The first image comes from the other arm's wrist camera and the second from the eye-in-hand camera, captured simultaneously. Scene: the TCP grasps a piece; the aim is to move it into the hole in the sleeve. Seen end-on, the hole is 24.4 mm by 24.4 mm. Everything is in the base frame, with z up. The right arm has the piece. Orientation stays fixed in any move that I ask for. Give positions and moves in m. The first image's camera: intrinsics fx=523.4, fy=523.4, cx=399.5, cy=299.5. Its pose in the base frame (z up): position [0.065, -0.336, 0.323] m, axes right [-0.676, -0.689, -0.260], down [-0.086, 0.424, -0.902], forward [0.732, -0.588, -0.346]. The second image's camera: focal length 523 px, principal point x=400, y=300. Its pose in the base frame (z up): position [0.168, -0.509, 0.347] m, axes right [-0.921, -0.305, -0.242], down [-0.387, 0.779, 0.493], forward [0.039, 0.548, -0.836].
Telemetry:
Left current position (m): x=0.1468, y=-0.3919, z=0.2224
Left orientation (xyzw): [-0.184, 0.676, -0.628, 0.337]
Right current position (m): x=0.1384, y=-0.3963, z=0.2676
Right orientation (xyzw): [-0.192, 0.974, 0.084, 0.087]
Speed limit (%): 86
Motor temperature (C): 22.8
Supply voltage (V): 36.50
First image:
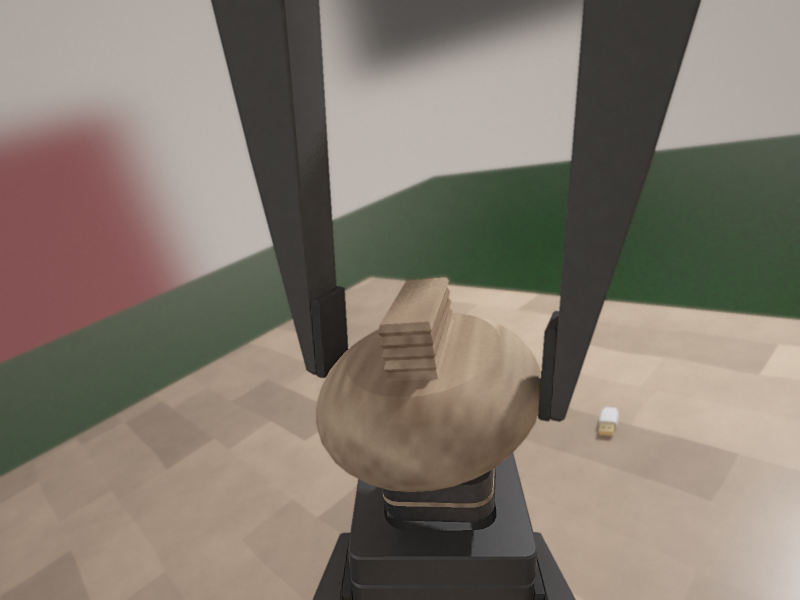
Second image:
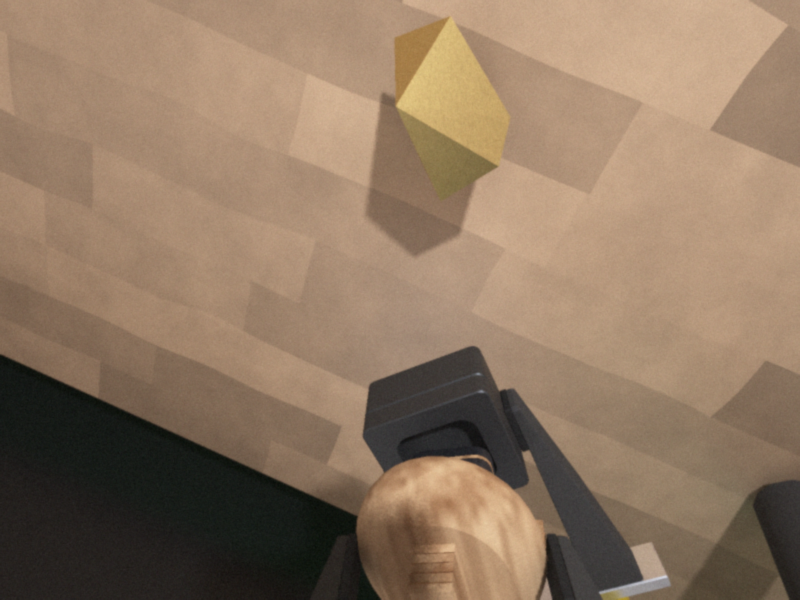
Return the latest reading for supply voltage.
36.50 V
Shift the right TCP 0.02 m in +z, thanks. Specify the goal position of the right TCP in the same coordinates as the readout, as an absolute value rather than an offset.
x=0.1384, y=-0.3963, z=0.2876
